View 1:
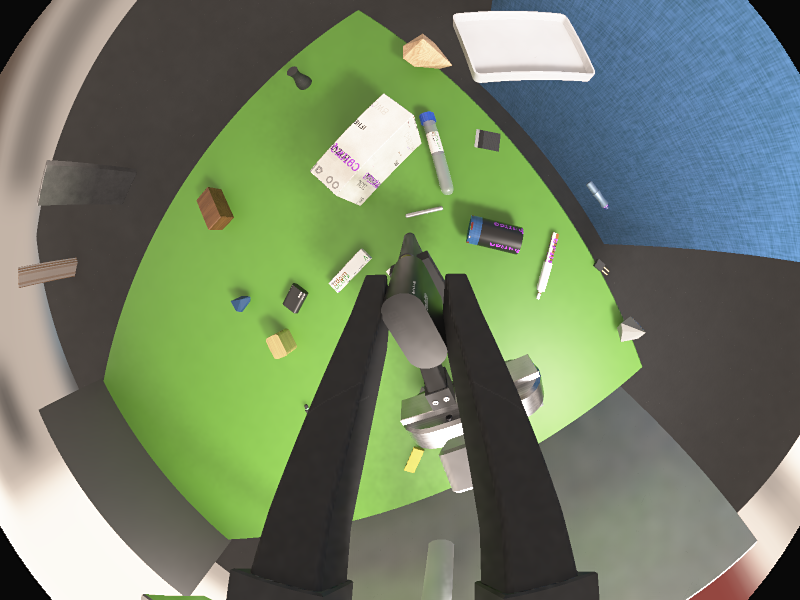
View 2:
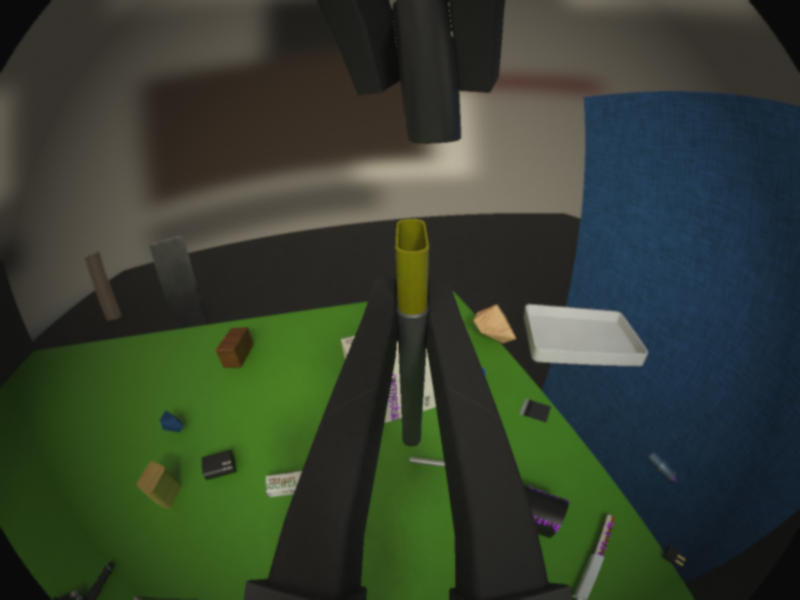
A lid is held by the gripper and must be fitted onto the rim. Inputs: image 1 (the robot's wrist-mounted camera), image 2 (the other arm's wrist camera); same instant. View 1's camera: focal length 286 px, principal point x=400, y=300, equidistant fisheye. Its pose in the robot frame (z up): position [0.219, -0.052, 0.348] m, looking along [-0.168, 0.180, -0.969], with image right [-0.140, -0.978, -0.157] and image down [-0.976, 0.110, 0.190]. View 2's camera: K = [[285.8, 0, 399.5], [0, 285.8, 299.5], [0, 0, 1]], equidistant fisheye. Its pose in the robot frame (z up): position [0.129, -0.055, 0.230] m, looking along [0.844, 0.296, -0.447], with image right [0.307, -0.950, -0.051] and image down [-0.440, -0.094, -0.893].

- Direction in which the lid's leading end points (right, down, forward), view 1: [0.08, -0.44, 0.89]
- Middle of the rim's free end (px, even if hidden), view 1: x=412, y=284
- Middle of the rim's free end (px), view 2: x=411, y=234
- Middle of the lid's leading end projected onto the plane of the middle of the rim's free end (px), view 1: x=417, y=269
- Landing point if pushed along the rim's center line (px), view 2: x=429, y=226
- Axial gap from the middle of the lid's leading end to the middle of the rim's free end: 26 mm

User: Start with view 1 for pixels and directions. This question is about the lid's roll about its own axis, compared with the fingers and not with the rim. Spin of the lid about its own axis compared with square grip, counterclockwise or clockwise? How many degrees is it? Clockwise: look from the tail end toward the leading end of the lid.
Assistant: 25.9° counterclockwise

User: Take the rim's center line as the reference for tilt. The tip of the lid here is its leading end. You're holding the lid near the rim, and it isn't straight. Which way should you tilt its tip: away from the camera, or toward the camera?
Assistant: away

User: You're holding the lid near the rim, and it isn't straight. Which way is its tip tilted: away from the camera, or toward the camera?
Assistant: toward
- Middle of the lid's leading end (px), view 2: x=431, y=134
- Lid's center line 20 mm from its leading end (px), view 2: x=424, y=60
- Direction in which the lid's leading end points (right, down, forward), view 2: [0.10, 0.74, 0.66]
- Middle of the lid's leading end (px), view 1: x=418, y=286
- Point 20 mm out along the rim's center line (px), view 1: x=411, y=298

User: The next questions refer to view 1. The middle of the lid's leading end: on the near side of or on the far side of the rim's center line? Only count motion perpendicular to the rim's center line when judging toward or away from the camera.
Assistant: Near side

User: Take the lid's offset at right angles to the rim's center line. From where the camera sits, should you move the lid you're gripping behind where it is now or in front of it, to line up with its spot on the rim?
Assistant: Behind

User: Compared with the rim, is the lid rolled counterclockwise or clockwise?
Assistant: Counterclockwise

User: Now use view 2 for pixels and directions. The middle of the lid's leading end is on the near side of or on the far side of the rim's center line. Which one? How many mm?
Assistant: 6 mm to the far side

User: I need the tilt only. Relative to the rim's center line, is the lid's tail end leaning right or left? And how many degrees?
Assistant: 4.0° left

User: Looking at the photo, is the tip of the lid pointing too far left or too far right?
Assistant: It's pointing too far right.
